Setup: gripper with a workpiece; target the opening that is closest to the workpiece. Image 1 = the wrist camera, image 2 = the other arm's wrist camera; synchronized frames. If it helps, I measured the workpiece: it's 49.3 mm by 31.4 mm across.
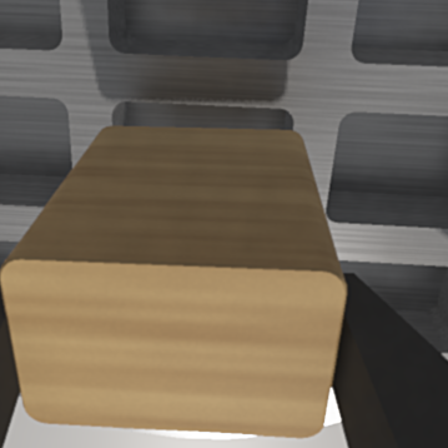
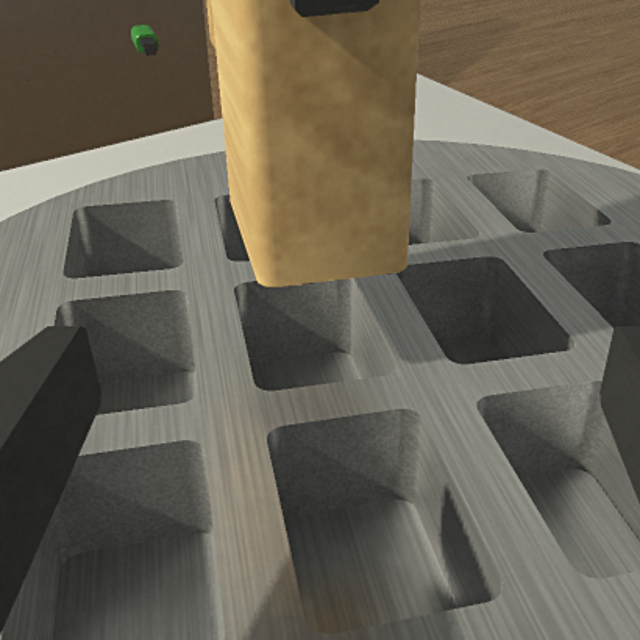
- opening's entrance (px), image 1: (200,162)
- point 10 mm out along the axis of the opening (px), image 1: (198,174)
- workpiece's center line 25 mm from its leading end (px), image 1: (191,233)
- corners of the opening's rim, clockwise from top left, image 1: (111,100), (295,109), (282,220), (115,211)
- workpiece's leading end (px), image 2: (311,230)
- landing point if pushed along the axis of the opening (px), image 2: (314,325)
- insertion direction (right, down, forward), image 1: [0.07, -0.52, 0.85]
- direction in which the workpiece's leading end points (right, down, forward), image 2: [-0.01, 0.82, 0.57]
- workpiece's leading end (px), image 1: (199,191)
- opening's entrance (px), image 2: (308,324)
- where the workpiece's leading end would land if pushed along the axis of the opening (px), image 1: (204,158)
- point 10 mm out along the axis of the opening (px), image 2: (307,288)
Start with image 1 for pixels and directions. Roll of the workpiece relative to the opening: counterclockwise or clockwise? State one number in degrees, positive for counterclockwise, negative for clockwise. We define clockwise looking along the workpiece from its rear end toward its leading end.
1
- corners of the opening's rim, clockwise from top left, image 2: (232,283), (349,271), (400,373), (256,393)
